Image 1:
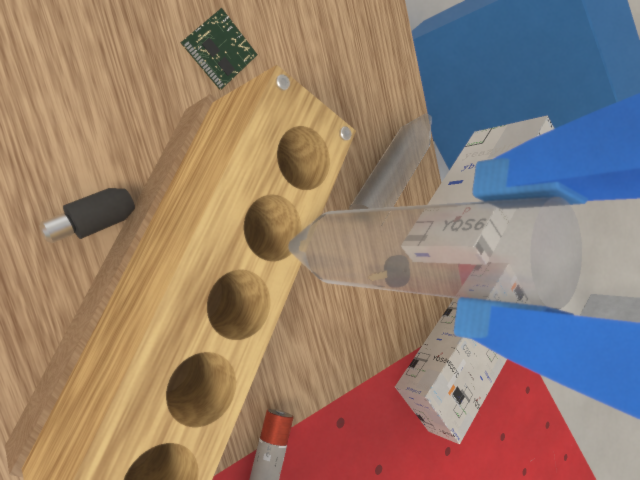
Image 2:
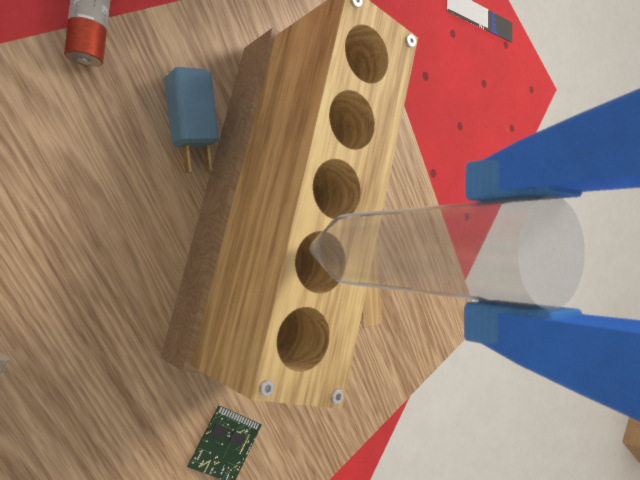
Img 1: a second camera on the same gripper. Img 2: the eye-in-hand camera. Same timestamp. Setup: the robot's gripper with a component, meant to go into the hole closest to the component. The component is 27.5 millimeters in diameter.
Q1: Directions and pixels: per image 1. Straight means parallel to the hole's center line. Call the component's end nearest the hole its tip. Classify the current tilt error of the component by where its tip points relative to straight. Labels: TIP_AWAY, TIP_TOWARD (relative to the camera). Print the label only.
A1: TIP_TOWARD
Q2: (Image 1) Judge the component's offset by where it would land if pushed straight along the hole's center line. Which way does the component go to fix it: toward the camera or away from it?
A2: Toward the camera, 6.0 mm.
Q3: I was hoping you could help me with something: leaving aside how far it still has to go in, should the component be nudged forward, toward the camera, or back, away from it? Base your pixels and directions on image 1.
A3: forward
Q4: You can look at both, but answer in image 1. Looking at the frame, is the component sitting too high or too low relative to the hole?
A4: Too low
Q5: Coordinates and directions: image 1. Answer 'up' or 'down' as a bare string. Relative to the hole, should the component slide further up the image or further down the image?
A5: up
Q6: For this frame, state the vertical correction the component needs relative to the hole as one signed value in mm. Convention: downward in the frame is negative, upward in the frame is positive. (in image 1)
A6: +7.9 mm
